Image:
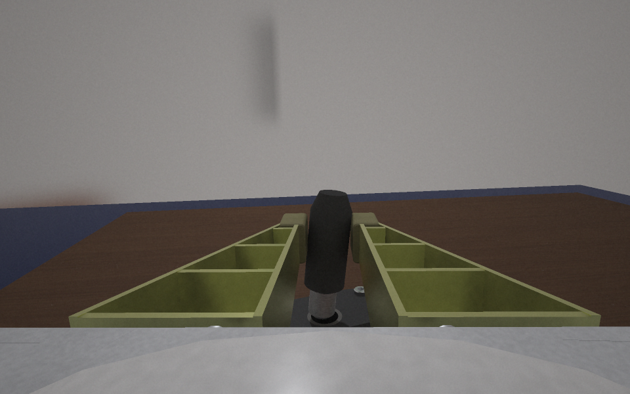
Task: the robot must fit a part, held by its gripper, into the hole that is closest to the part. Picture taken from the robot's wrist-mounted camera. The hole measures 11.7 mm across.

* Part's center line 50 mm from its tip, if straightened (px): (319, 199)
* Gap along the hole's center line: 1.8 mm
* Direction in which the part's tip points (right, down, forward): [-0.09, 0.97, 0.22]
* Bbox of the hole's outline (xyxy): [311, 308, 338, 323]
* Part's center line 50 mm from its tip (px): (332, 199)
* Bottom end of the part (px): (321, 313)
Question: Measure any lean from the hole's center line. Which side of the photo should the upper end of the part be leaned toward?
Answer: The left.
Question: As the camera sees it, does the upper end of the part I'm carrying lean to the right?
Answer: Yes
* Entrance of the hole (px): (324, 316)
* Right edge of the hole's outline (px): (338, 315)
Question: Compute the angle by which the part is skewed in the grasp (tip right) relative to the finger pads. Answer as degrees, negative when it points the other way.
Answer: -6
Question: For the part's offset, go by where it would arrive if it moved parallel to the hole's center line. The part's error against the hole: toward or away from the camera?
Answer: Toward
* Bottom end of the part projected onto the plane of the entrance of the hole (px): (321, 317)
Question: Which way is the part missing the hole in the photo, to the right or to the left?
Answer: It's missing it to the left.
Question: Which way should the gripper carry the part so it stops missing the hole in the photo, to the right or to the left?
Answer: It should carry it to the right.
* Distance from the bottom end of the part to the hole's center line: 1.9 mm
